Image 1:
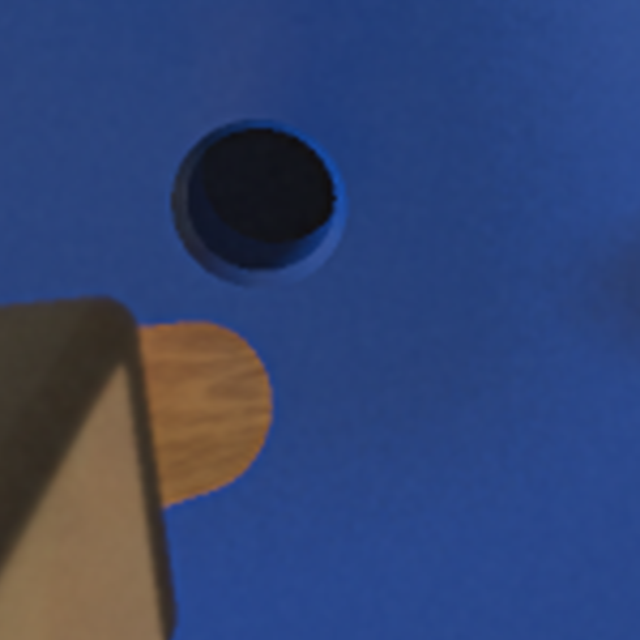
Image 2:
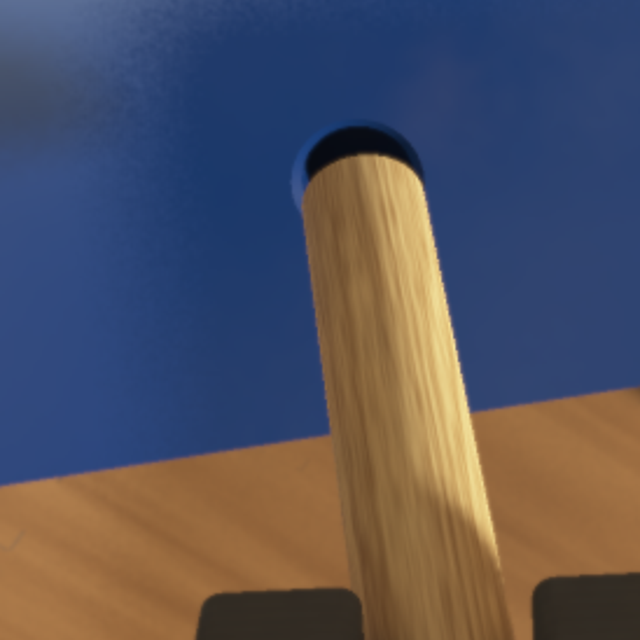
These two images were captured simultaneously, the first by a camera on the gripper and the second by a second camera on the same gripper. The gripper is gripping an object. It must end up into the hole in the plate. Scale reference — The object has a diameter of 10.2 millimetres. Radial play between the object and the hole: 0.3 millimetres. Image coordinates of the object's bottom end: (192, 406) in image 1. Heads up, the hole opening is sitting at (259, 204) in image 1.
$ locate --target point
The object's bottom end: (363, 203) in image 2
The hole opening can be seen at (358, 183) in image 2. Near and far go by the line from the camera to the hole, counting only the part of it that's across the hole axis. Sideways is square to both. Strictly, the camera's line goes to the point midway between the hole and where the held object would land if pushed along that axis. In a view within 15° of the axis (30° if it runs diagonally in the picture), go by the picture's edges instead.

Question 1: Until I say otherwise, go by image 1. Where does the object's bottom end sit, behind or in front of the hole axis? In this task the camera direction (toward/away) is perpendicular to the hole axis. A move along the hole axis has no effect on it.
behind
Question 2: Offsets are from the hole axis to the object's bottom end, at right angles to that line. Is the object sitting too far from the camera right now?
Yes
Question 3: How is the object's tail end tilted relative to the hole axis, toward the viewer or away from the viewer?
toward
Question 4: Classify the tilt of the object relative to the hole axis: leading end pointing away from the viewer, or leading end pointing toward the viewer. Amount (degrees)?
away, 15.7°
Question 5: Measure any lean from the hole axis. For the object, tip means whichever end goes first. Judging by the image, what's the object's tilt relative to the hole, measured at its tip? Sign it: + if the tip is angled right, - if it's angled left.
16.2°
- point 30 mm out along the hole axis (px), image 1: (170, 386)
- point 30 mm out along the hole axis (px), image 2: (349, 301)
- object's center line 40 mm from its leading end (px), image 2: (426, 585)
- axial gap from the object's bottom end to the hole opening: 21.3 mm
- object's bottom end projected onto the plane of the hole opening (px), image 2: (367, 129)
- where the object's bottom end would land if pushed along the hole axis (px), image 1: (251, 275)
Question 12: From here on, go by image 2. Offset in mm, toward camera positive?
5.3 mm
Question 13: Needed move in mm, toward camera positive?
-5.3 mm
